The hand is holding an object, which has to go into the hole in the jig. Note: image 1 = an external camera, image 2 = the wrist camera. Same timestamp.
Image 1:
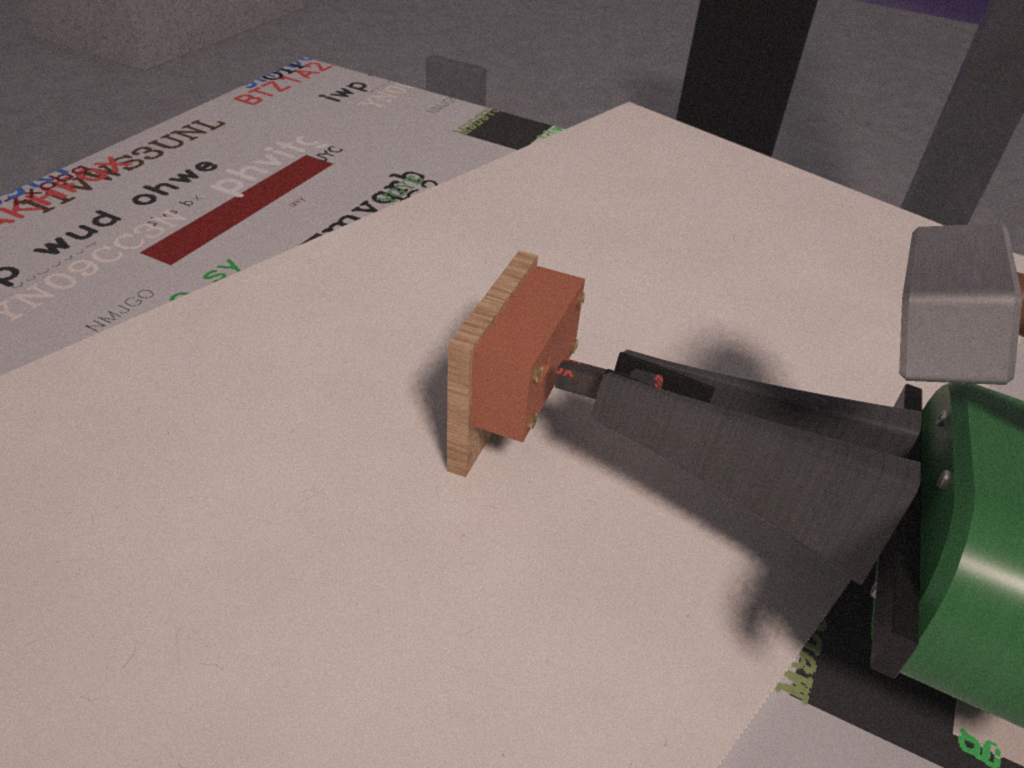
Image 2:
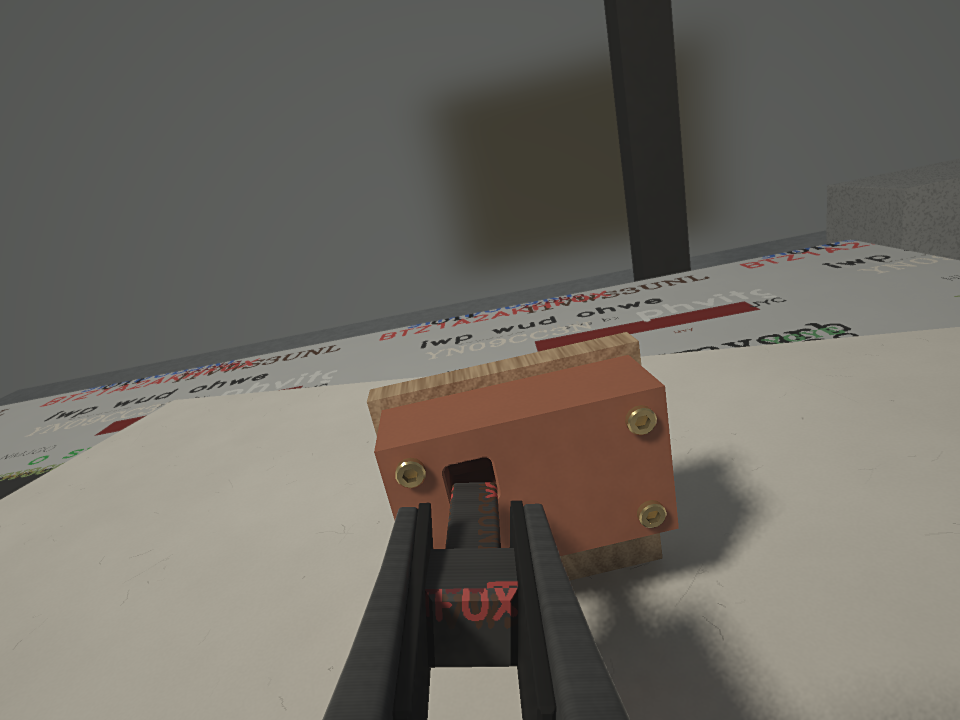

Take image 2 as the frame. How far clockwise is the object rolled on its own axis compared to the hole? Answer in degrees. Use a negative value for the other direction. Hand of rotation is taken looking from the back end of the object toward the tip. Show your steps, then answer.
Across its tip, its midline runs from (452, 503) to (497, 502)
Matched to the hole, that would run from (453, 507) to (496, 499)
So it's rolled about 11° clockwise
Final answer: 11

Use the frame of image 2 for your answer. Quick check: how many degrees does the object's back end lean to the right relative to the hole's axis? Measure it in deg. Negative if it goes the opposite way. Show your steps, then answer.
Tip at (474, 503)
30 mm back along its center line: (472, 618)
If it were straight, that would be at (495, 633)
The difference has a component of 20.3 px to the left
At about 7.84 px/mm, that's 20.3 / 7.84 = 2.6 mm
Its back end leans asin(2.6 / 30) = 5° that way, so its tip points to the right
Final answer: -5

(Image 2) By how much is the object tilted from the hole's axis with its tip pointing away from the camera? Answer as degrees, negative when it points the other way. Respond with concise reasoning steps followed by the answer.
Tip at (474, 503)
30 mm back along its center line: (472, 618)
If it were straight, that would be at (495, 633)
The difference has a component of 18.0 px nearer to the camera
At about 6.18 px/mm, that's 18.0 / 6.18 = 2.9 mm
Its back end leans asin(2.9 / 30) = 6° that way, so its tip points further from the camera
Final answer: 6

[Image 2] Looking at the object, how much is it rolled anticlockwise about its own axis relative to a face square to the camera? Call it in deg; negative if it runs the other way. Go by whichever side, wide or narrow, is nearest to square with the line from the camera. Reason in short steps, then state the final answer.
Across its tip, its midline runs from (452, 503) to (497, 502)
Square to the camera, that would run from (452, 502) to (497, 503)
So it's rolled about 2° anticlockwise
Final answer: 2

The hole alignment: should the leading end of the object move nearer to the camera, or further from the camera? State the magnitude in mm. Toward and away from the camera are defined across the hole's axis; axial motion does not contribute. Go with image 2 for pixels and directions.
Nearer, 0.8 mm
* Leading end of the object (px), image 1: (560, 373)
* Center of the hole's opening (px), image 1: (544, 366)
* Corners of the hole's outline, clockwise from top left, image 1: (551, 347), (548, 368), (538, 385), (541, 363)
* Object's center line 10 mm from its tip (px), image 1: (588, 380)
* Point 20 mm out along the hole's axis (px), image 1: (602, 383)
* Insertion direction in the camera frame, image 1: [-0.93, -0.29, 0.24]
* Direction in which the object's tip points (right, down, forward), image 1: [-0.90, -0.26, 0.36]
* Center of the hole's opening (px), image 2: (471, 483)
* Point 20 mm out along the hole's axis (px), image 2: (482, 551)
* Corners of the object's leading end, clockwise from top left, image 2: (451, 483), (497, 482), (497, 523), (453, 523)
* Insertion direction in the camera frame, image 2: [-0.10, -0.31, 0.95]
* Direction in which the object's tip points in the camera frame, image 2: [0.00, -0.23, 0.97]
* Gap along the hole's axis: 5.6 mm
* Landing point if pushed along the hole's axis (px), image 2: (472, 486)
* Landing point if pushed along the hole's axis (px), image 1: (544, 368)

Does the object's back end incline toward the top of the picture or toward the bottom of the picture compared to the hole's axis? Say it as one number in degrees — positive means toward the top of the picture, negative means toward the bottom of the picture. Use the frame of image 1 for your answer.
1
